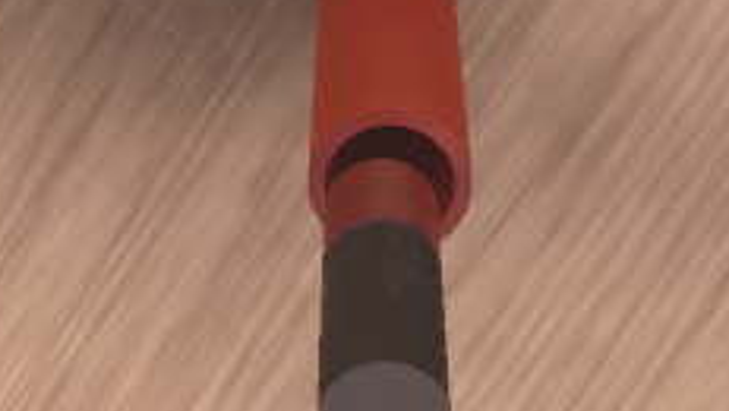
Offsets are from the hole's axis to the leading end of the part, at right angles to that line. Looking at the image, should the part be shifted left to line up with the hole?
No
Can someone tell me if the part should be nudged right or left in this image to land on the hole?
It should be nudged right.
